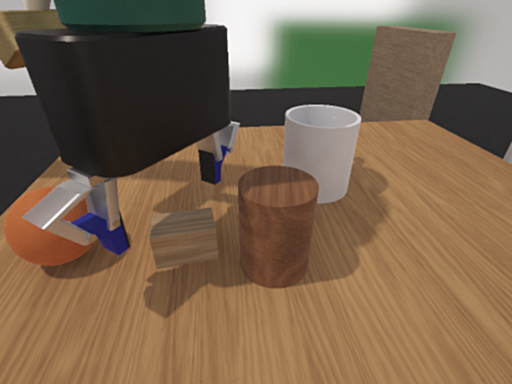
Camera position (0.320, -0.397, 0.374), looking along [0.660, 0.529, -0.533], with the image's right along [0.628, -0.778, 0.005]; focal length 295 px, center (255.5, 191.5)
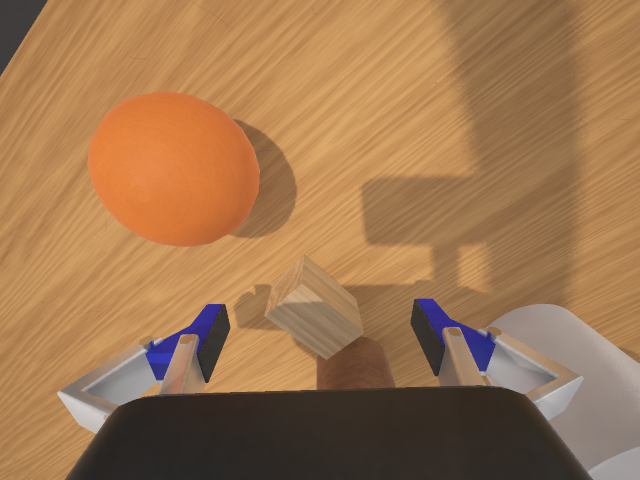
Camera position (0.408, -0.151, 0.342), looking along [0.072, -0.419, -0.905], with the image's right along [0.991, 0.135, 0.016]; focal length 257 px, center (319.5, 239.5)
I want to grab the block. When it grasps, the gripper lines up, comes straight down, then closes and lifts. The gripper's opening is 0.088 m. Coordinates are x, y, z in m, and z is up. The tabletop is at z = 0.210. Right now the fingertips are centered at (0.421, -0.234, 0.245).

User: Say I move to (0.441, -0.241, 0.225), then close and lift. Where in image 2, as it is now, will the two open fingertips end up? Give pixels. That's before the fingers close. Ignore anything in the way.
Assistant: (275, 304) and (431, 299)

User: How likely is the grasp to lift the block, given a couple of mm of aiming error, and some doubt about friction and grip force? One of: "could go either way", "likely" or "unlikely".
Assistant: unlikely

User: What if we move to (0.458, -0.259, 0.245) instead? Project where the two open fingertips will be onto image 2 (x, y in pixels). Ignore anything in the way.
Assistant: (300, 358) and (466, 354)

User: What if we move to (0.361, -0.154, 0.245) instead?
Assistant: (41, 112) and (307, 106)
